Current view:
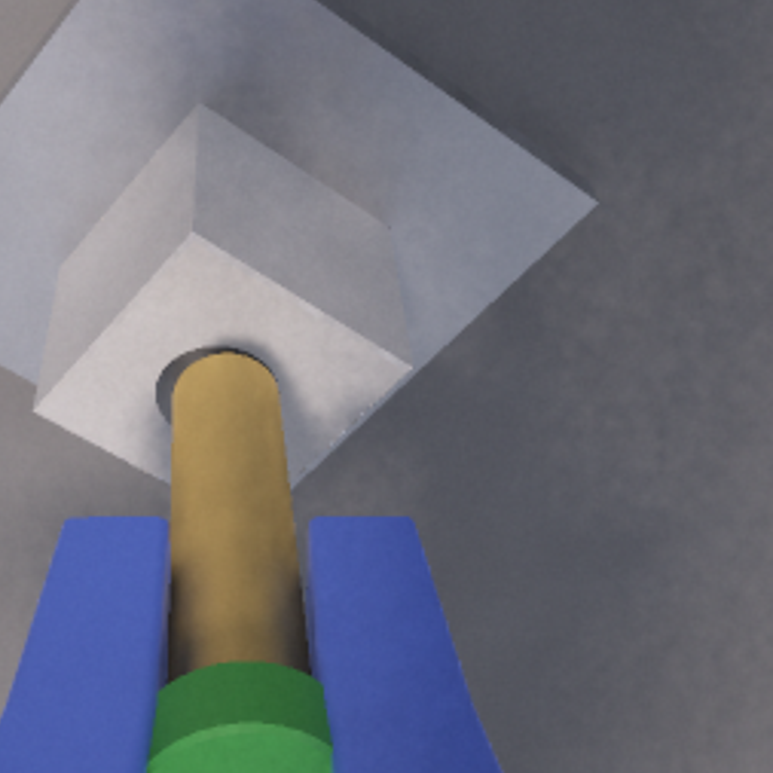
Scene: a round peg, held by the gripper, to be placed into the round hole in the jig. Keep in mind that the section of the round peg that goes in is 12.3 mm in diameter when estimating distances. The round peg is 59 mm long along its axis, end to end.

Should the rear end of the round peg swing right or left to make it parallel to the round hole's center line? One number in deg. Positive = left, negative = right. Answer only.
2

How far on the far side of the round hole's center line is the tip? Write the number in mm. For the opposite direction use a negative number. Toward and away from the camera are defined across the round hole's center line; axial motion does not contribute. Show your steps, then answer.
Tip at x=225, y=395, round hole at x=216, y=394
Gap along the axis ≈ 7.4 mm
Pushed straight in, it lands at x=226, y=353
Its miss has a component of 40.8 px closer to the camera
Scale that way ≈ 6.33 px/mm
Offset = 40.8 / 6.33 = 6.4 mm
So: -6.4

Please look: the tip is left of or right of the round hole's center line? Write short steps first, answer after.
Tip at x=225, y=395, round hole at x=216, y=394
Gap along the axis ≈ 7.4 mm
Pushed straight in, it lands at x=226, y=353
Its miss has a component of 8.7 px right
Scale that way ≈ 8.22 px/mm
Offset = 8.7 / 8.22 = 1.1 mm
So: right

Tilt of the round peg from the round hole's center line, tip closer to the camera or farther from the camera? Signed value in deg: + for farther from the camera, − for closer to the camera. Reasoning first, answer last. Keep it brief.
If it were straight, the round peg would be seen about 41° from end-on
It's seen about 32° from end-on
Its rear end leans 41 - 32 = 9° closer to the camera, so its tip points farther from the camera
So: 9
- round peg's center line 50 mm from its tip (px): x=241, y=728
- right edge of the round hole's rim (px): x=278, y=395
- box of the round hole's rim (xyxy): [155, 346, 278, 440]
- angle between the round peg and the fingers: 3°
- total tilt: 9°
